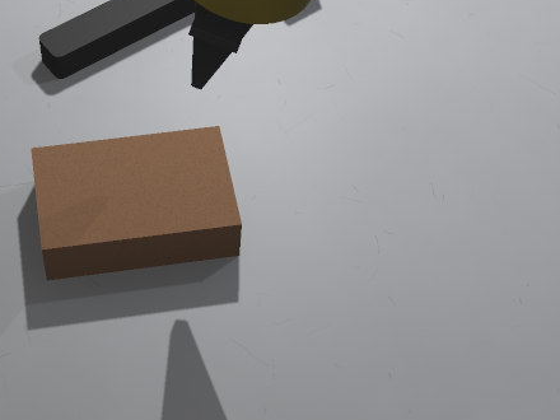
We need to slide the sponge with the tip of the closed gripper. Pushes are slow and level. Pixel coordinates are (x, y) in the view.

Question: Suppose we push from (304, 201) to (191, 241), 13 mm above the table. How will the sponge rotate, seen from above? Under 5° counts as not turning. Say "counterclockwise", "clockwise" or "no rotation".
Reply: clockwise
